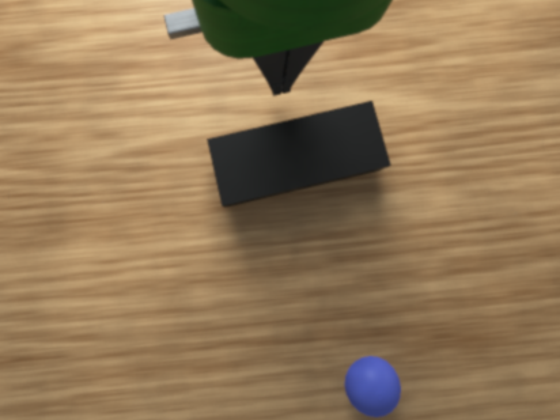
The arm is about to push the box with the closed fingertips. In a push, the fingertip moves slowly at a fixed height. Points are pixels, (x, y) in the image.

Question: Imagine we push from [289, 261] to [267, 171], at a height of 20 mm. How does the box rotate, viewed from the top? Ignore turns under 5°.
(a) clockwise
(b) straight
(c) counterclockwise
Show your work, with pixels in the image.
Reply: In the image, it goes mostly up.
The center of mass is at [296, 155].
The push's line passes left of the center of mass.
Pushing up, left of the center of mass, turns it clockwise.
Answer: a
